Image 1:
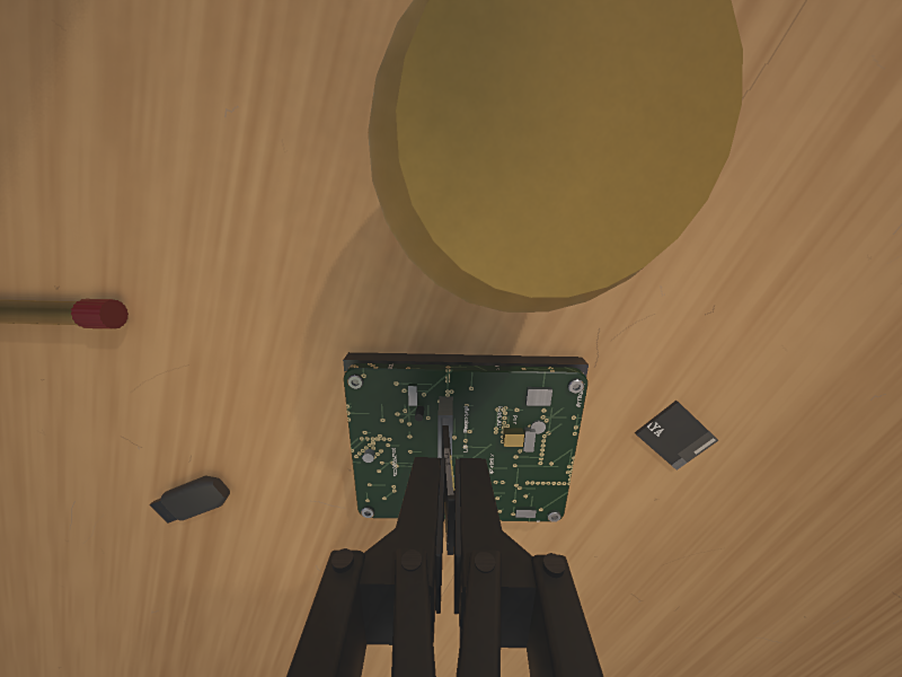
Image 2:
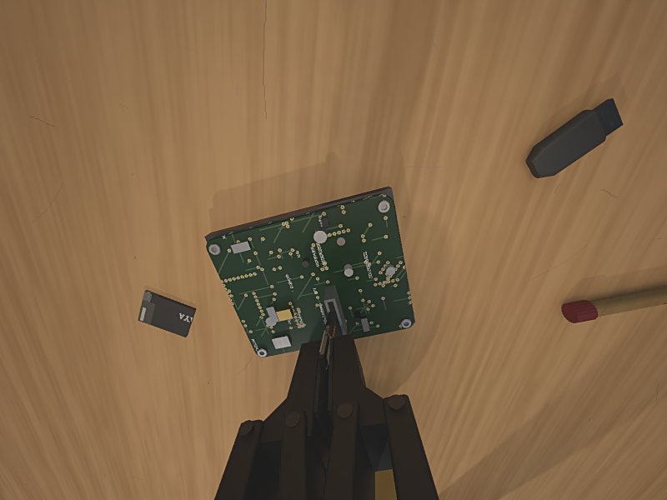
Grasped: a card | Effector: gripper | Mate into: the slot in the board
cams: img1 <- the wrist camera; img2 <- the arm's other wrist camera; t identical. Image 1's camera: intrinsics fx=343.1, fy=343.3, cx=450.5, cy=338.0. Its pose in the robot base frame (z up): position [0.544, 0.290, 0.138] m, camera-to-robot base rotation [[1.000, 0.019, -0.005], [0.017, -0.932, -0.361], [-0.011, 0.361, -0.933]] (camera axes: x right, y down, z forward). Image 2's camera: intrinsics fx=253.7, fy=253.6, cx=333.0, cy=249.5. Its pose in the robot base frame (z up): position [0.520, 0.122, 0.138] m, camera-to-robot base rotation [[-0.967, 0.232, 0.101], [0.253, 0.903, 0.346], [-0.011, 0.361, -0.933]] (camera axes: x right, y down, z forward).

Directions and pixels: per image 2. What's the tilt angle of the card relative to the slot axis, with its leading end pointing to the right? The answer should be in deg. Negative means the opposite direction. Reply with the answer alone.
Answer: 5.6
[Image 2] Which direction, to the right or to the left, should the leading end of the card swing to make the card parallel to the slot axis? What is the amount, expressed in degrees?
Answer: Left, 5.6 degrees
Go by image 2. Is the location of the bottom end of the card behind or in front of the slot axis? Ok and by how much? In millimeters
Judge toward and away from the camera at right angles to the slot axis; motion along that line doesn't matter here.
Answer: Behind, 1.9 mm
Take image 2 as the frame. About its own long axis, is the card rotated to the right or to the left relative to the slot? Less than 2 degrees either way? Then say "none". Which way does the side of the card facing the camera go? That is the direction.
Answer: none
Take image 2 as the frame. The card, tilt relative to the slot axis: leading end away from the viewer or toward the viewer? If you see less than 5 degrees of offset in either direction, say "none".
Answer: none
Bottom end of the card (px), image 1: (445, 450)
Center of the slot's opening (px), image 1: (444, 445)
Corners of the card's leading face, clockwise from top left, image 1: (442, 425), (448, 425), (447, 474), (442, 474)
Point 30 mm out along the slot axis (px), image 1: (442, 507)
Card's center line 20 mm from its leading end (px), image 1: (448, 494)
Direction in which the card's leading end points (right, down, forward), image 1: [-0.07, -0.42, 0.90]
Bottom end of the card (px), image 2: (336, 331)
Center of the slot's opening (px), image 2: (336, 321)
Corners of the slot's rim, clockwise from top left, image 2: (327, 302), (332, 301), (344, 339), (339, 340)
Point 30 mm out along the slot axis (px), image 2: (336, 366)
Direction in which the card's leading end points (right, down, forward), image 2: [0.11, -0.32, 0.94]
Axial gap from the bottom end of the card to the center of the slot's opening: 5.6 mm
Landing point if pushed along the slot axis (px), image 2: (336, 324)
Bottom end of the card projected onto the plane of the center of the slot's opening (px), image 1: (445, 441)
